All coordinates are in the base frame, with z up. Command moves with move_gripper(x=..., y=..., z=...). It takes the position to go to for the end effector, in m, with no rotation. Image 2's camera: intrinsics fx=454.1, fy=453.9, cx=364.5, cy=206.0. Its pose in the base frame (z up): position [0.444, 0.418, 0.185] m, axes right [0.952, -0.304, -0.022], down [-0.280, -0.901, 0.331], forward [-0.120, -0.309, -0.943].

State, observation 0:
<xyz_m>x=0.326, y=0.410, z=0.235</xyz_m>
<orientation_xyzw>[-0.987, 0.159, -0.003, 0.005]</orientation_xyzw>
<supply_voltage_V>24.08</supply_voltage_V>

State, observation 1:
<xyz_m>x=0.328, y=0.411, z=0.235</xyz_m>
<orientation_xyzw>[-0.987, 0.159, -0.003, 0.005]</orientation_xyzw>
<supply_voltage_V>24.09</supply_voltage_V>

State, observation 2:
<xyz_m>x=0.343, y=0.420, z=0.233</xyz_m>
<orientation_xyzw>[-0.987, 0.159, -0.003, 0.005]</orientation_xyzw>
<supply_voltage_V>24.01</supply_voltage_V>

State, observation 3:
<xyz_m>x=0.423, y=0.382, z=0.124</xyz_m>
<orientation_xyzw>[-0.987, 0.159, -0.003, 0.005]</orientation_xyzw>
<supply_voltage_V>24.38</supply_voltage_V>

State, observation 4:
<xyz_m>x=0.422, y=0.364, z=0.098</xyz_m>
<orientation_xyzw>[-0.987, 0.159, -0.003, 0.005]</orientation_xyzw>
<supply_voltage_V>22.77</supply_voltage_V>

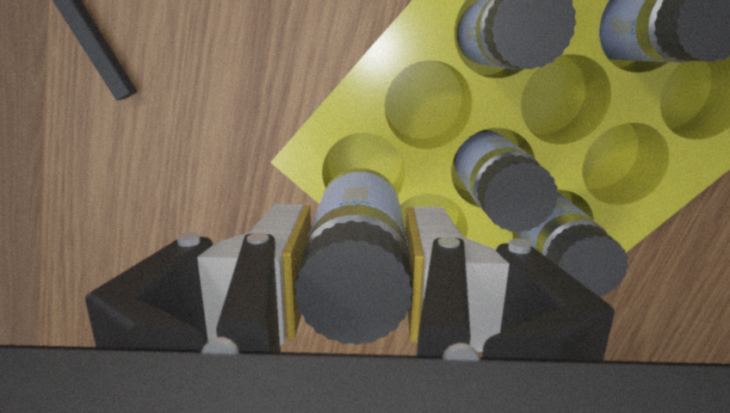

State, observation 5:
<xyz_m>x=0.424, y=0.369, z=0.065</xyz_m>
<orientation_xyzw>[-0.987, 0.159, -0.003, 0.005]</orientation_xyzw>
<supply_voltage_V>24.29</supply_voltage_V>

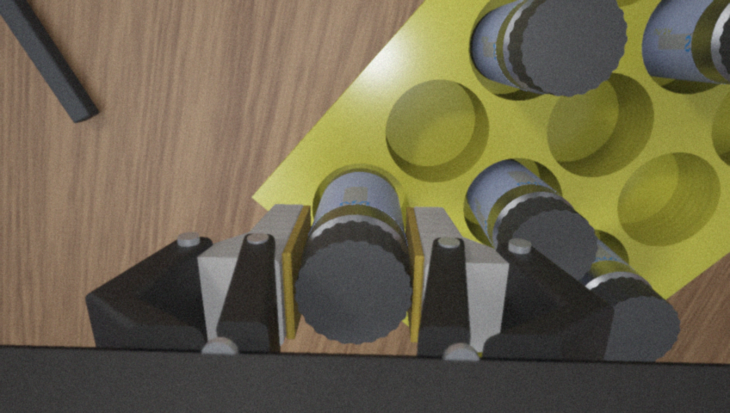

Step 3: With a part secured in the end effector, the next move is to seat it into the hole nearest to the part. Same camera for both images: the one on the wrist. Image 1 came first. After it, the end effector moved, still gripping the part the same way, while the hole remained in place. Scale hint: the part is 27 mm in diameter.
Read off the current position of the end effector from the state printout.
x=0.424, y=0.369, z=0.065
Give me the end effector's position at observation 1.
x=0.328, y=0.411, z=0.235
